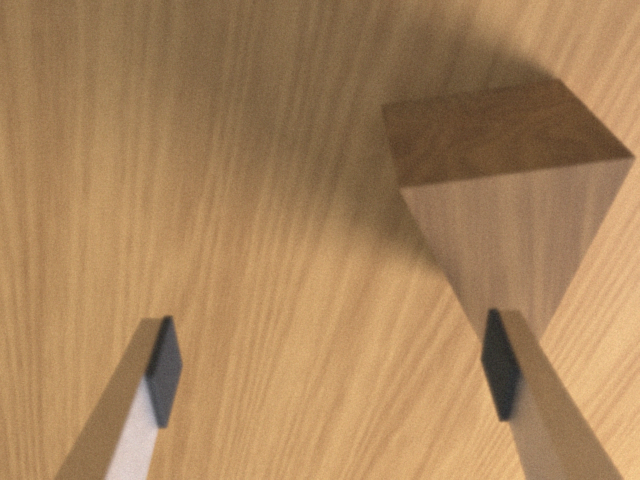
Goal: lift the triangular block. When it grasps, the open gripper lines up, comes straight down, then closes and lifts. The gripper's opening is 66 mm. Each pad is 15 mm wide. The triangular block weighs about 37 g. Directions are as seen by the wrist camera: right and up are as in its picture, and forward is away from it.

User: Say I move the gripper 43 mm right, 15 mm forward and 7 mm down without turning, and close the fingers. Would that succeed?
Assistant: Yes.
